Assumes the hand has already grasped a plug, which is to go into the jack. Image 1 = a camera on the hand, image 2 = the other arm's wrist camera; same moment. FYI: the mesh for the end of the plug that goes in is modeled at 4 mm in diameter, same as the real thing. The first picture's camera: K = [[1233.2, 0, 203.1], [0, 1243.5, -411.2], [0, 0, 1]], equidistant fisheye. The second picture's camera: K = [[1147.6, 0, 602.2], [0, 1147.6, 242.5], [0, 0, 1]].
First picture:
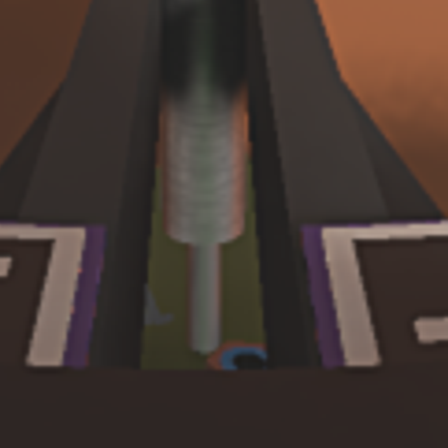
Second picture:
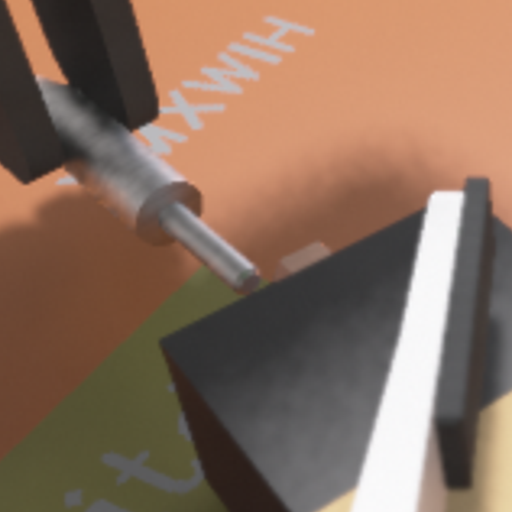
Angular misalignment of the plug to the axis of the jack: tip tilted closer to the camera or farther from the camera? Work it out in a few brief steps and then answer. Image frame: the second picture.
Tip at [250, 284]
30 mm back along its center line: [121, 171]
If it were straight, that would be at [143, 163]
The difference has a component of 7.7 px closer to the camera
At about 5.97 px/mm, that's 7.7 / 5.97 = 1.3 mm
Its back end leans asin(1.3 / 30) = 2° that way, so its tip points farther from the camera
So: farther

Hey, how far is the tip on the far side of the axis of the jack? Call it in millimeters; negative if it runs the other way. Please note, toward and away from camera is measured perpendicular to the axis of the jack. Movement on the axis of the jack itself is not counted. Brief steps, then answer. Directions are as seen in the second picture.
The second picture: tip at [250, 284], jack at [304, 277]
The first picture: tip at [203, 346], jack at [249, 362]
Let g be the gap along the axis, d the offset away from the second picture's camera, and s the offset to the right in the second picture
s ≈ -5.3 mm
In the second picture it looks 3.7 mm out along the axis: 0.75 g - 0.67 d - 0.02 s = 3.7
In the first picture it looks 1.2 mm out along the axis: 0.82 g + 0.55 d - 0.12 s = 1.2
Solving: g = 2.4 mm, d = -2.6 mm
So: -2.6

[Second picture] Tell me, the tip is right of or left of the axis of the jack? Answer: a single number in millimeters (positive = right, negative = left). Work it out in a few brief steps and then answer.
Tip at [250, 284], jack at [304, 277]
Gap along the axis ≈ 2.5 mm
Pushed straight in, it lands at [260, 295]
Its miss has a component of 44.4 px left
Scale that way ≈ 8.32 px/mm
Offset = 44.4 / 8.32 = 5.3 mm
So: -5.3
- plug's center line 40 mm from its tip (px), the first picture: [203, 54]
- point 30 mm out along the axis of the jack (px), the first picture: [279, 154]
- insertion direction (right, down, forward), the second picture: [0.66, 0.53, -0.53]
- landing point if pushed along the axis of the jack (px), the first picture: [201, 362]
